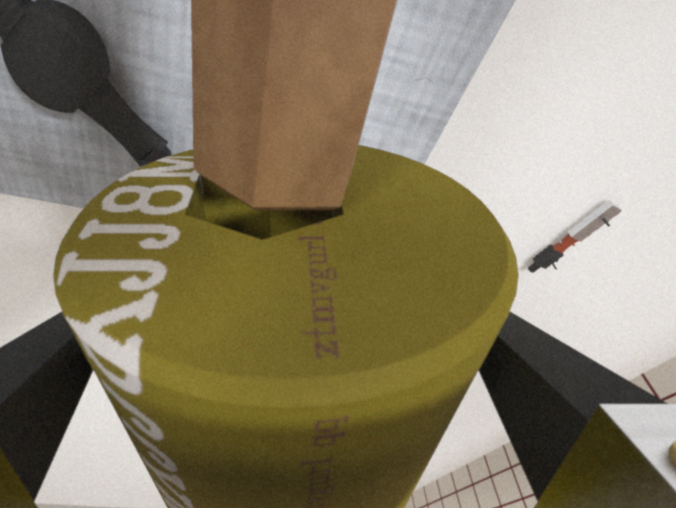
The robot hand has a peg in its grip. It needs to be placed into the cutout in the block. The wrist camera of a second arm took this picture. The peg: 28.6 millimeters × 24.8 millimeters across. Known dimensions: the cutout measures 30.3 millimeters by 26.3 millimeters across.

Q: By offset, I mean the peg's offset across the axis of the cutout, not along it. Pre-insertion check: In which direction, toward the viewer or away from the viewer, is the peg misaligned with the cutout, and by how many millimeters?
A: Away from the viewer, 1.0 mm
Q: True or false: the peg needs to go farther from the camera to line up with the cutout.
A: False
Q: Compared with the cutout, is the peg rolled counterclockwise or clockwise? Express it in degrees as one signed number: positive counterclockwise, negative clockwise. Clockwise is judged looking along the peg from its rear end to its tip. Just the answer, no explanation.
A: -14
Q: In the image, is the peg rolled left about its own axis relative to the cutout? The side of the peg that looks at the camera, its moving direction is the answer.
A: Yes
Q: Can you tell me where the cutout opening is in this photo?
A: x=265, y=193
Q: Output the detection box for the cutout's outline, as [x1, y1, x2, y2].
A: [186, 160, 342, 236]
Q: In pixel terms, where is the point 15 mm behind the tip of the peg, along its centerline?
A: x=289, y=81
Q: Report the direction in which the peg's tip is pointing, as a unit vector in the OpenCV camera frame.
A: [-0.15, 0.71, 0.69]
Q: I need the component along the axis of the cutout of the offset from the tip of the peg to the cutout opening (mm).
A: 2.4
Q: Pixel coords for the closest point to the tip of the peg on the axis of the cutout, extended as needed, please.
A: x=265, y=180
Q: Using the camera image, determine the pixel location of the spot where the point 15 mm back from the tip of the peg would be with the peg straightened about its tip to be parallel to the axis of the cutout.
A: x=274, y=79
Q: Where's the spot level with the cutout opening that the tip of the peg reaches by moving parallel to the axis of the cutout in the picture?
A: x=276, y=190
